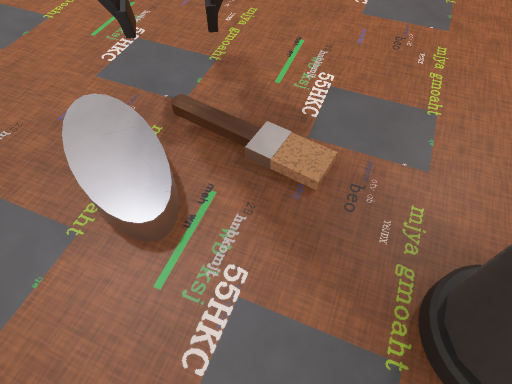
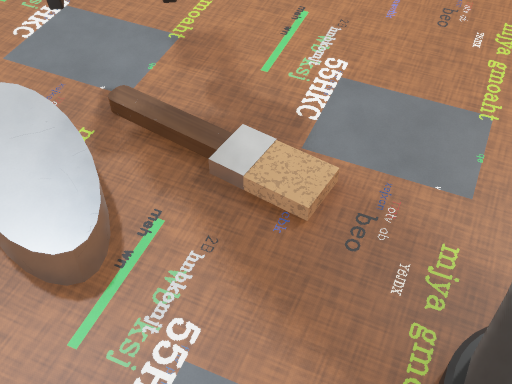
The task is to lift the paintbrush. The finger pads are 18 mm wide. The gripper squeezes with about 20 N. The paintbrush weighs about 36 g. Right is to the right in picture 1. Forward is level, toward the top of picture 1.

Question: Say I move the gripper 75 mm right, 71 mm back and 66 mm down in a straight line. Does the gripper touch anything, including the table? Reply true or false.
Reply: true
